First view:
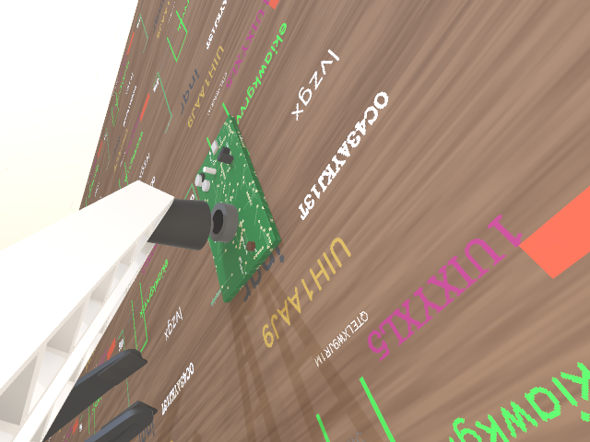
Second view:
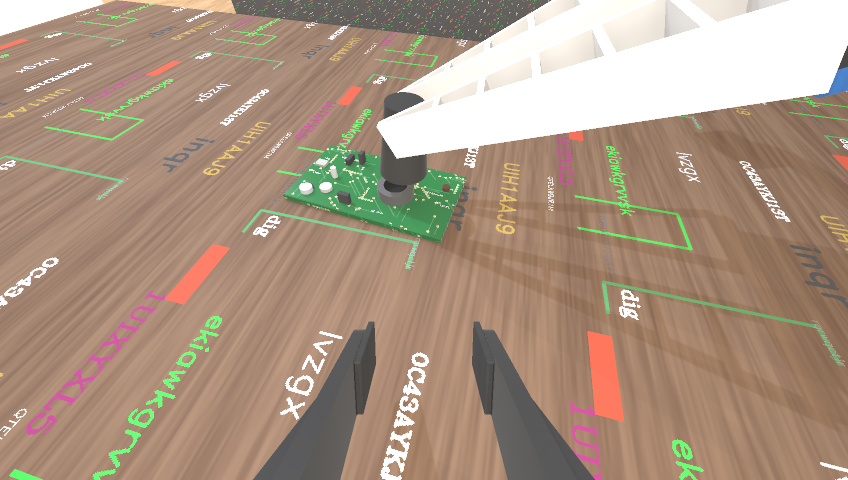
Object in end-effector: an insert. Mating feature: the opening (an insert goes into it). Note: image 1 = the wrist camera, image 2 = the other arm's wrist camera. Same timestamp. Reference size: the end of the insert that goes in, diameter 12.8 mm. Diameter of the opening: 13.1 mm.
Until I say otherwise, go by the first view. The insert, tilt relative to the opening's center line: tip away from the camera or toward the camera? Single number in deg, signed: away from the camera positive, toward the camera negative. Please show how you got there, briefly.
Tip at (209,226)
20 mm back along its center line: (170,222)
If it were straight, that would be at (169,221)
The difference has a component of 0.5 px toward the camera
At about 0.73 px/mm, that's 0.5 / 0.73 = 0.7 mm
Its back end leans asin(0.7 / 20) = 2° that way, so its tip points away from the camera
=> +2
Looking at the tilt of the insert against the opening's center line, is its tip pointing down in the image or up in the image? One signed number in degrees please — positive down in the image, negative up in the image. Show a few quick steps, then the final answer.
Tip at (209,226)
20 mm back along its center line: (170,222)
If it were straight, that would be at (169,221)
The difference has a component of 0.9 px down in the image
At about 2.15 px/mm, that's 0.9 / 2.15 = 0.4 mm
Its back end leans asin(0.4 / 20) = 1° that way, so its tip points up in the image
=> -1
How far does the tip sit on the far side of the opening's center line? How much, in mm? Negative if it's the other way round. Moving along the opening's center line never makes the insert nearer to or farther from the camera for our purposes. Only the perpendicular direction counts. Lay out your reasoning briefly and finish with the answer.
The first view: tip at (209,226), opening at (217,221)
The second view: tip at (403,178), opening at (395,184)
Let g be the gap along the axis, d the offset away from the first view's camera, and s the offset downward in the first view
s ≈ 2.9 mm
In the first view it looks 3.3 mm out along the axis: 0.9 g + 0.43 d = 3.3
In the second view it looks 4.5 mm across the axis (right is positive): -0.93 d + 0.36 s = 4.5
Solving: g = 5.4 mm, d = -3.7 mm
=> -3.7
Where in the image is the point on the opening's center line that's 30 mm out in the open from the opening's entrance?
(158,213)
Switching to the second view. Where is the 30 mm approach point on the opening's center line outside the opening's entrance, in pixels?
(392,135)
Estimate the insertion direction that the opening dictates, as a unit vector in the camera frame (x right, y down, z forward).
[-0.02, 0.63, 0.78]
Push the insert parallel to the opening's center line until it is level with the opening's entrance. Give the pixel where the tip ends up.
(403,185)
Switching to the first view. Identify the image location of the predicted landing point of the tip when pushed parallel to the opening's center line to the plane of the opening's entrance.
(219,227)
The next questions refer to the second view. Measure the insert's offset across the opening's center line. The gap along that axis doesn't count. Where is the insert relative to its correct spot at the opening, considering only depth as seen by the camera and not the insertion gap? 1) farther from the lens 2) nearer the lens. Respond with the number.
2
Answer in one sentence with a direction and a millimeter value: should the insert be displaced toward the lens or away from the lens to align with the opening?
It should be displaced 1.2 mm away from the lens.
